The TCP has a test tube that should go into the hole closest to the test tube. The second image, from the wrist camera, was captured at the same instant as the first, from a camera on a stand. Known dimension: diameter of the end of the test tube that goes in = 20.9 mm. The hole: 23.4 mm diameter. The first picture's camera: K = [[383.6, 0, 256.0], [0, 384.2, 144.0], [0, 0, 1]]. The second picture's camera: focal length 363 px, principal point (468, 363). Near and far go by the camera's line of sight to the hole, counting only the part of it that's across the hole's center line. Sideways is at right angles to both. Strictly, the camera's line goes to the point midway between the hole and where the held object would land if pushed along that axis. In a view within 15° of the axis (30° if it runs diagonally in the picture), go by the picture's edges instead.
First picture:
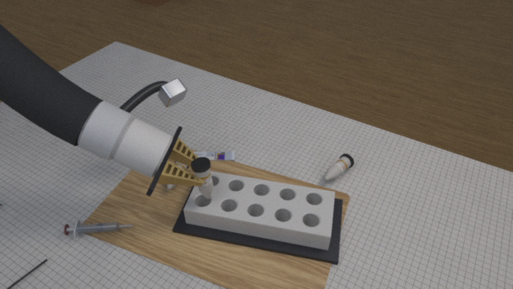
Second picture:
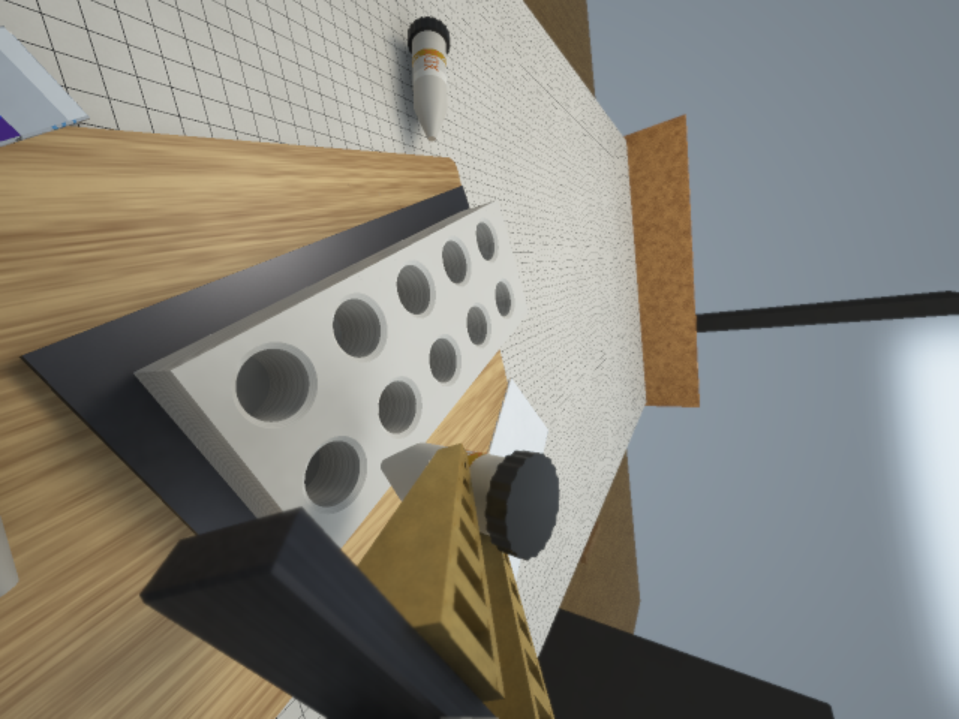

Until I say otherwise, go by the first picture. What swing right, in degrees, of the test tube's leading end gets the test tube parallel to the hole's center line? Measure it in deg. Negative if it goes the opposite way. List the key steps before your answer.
Leading end at (208, 197)
50 mm back along its center line: (202, 170)
If it were straight, that would be at (205, 173)
The difference has a component of 3.0 px left
At about 0.76 px/mm, that's 3.0 / 0.76 = 3.9 mm
Its rear end leans asin(3.9 / 50) = 4° that way, so its leading end points right
Answer: -4
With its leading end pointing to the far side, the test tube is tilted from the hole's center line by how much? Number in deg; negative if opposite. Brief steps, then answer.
If it were straight, the test tube would be seen about 41° from end-on
It's seen about 47° from end-on
Its rear end leans 47 - 41 = 6° to the far side, so its leading end points to the near side
Answer: -6
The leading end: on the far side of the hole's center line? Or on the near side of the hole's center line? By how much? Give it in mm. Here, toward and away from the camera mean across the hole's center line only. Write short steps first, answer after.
The first picture: leading end at (208, 197), hole at (202, 199)
The second picture: leading end at (386, 465), hole at (337, 474)
Let g be the gap along the axis, d the offset away from the first picture's camera, and s the offset to the right in the first picture
s ≈ 8.4 mm
In the first picture it looks 1.6 mm out along the axis: 0.65 g + 0.76 d - 0.01 s = 1.6
In the second picture it looks 15.8 mm out along the axis: 0.62 g - 0.77 d + 0.14 s = 15.8
Solving: g = 12.8 mm, d = -8.7 mm
Answer: near side, 8.7 mm
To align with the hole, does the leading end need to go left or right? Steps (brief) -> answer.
Leading end at (208, 197), hole at (202, 199)
Gap along the axis ≈ 12.7 mm
Pushed straight in, it lands at (209, 203)
Its miss has a component of 5.9 px right
Scale that way ≈ 0.7 px/mm
Offset = 5.9 / 0.7 = 8.4 mm
Answer: left
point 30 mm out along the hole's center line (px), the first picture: (200, 185)
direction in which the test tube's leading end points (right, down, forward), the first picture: [0.09, 0.80, 0.59]
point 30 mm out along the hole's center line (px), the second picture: (396, 487)
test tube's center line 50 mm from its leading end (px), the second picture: (493, 493)
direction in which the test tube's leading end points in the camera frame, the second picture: [-0.75, 0.02, 0.66]
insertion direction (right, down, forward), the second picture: [-0.83, 0.03, 0.56]
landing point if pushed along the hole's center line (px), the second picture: (363, 461)
